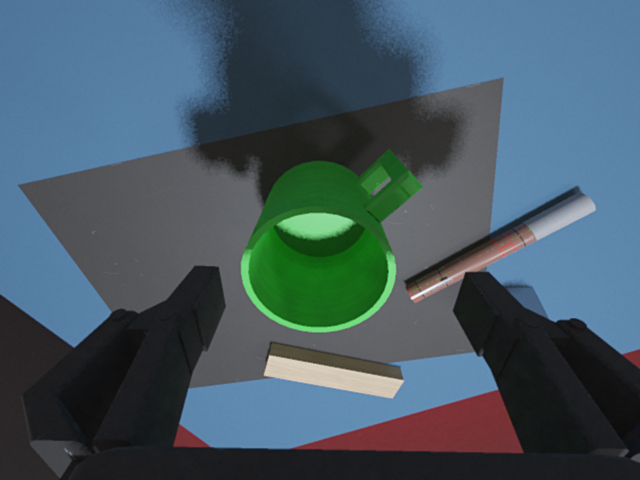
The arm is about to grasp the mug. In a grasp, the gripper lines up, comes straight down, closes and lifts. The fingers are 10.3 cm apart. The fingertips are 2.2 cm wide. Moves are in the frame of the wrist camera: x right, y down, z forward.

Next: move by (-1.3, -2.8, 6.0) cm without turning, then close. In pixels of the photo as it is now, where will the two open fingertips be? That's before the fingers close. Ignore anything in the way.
(233, 227) and (393, 231)

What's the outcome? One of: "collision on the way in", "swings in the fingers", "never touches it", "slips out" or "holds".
holds

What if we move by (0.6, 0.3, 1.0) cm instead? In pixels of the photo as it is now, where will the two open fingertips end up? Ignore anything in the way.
(242, 289) and (461, 294)

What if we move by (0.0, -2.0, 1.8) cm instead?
(234, 241) and (441, 245)
